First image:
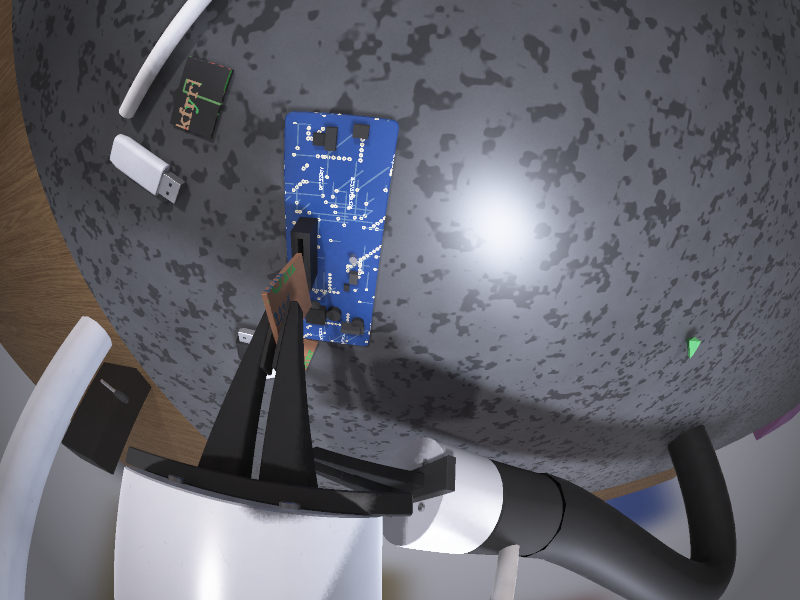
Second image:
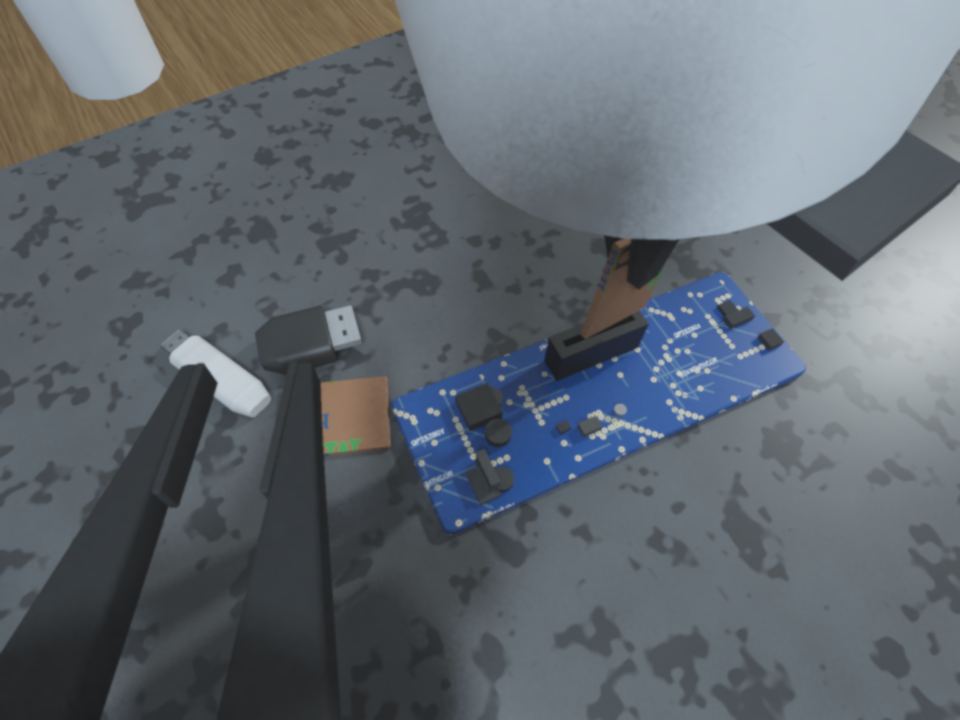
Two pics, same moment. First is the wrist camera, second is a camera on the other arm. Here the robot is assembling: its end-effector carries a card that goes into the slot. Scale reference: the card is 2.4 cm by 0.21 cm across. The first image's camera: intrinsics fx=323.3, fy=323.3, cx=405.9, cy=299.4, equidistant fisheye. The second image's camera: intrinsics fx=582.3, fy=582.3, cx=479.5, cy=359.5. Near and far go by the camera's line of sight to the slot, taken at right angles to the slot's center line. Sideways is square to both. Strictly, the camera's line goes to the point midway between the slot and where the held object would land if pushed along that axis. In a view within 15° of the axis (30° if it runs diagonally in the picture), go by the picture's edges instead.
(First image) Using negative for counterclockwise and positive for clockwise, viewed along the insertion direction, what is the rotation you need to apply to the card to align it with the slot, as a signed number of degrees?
+11°

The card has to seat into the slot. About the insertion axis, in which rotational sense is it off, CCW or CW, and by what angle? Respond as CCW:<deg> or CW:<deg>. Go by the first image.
CCW:11

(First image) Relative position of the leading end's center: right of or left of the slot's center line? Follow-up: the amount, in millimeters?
Right, 4.2 mm

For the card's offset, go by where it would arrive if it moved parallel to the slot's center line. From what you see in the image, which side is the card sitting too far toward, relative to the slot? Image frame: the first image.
The right

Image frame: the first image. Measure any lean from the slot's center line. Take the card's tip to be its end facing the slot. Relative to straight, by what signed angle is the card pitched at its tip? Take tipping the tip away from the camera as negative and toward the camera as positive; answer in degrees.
-6°

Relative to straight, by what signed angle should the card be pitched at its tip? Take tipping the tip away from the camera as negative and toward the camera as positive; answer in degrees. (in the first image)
+6°

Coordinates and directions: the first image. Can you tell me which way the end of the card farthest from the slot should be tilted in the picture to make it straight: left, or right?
Right

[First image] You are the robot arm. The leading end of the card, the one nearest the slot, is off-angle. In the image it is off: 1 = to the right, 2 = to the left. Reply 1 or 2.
1

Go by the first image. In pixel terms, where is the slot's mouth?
(301, 262)

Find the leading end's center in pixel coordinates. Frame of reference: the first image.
(304, 279)

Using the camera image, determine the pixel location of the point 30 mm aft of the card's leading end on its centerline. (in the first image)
(275, 322)

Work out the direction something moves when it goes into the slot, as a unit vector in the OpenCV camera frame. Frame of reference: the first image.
[0.01, -0.65, 0.76]

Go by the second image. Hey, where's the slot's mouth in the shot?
(599, 330)

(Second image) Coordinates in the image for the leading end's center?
(613, 320)

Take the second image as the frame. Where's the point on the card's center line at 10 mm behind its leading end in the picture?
(624, 295)

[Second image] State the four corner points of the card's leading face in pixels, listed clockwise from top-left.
(580, 334), (639, 303), (645, 307), (585, 339)

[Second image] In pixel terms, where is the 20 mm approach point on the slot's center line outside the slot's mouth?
(613, 288)

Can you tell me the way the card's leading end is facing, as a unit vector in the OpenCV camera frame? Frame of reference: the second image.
[-0.11, 0.63, 0.77]

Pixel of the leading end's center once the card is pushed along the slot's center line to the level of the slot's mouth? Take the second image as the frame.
(605, 341)

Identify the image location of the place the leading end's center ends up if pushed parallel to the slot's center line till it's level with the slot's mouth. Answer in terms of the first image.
(310, 264)

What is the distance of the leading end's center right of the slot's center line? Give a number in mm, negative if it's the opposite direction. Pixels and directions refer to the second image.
+2.9

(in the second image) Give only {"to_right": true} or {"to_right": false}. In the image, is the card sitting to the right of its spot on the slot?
{"to_right": true}

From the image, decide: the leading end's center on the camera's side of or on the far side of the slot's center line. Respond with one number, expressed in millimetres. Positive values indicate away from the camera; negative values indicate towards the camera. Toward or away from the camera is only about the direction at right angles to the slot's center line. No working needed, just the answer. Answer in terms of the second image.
-3.2

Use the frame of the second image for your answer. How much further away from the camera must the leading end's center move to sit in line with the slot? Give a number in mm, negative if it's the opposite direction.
+3.2
